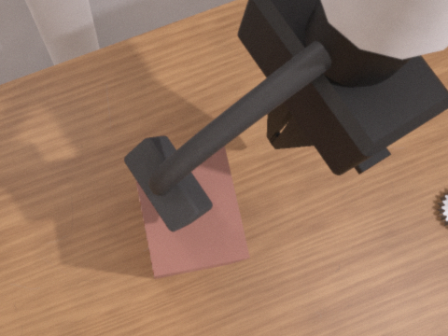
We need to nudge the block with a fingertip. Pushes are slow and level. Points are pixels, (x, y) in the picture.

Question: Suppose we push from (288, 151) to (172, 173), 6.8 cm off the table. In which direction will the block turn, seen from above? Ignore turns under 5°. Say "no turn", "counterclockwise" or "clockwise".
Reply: counterclockwise
